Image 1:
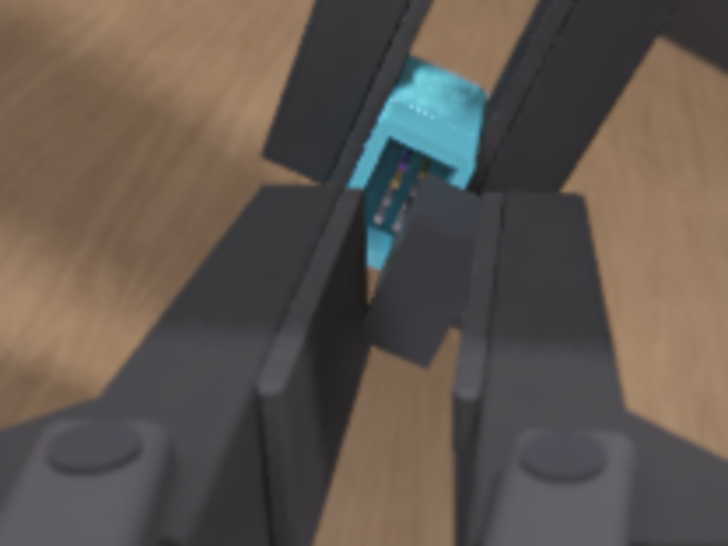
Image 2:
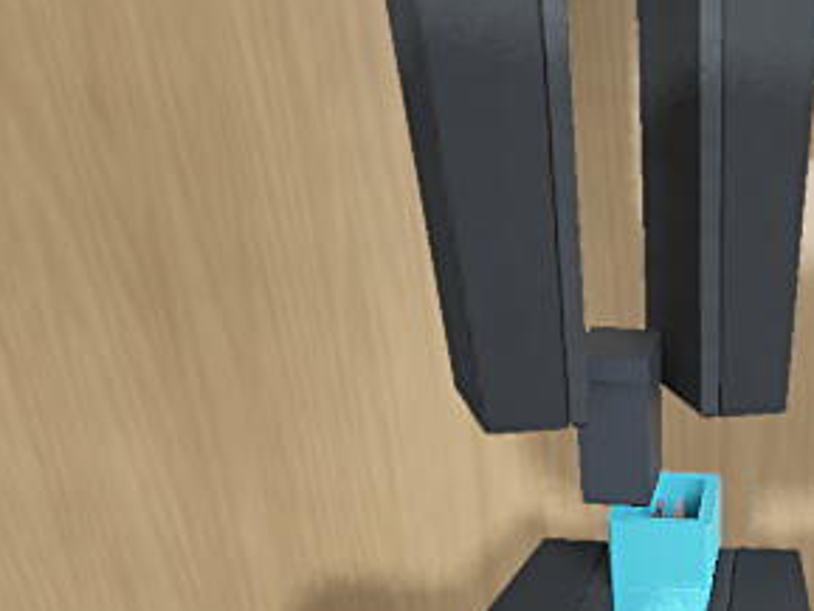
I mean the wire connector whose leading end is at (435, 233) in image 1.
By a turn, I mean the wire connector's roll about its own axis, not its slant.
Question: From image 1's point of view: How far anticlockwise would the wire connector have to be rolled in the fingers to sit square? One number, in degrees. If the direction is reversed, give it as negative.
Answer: 25
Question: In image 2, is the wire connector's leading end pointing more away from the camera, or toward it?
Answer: away
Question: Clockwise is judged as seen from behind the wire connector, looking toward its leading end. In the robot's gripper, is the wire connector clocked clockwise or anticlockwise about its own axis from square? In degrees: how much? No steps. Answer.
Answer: clockwise, 25 degrees
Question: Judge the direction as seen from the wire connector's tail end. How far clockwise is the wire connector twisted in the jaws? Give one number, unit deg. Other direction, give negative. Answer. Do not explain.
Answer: 25
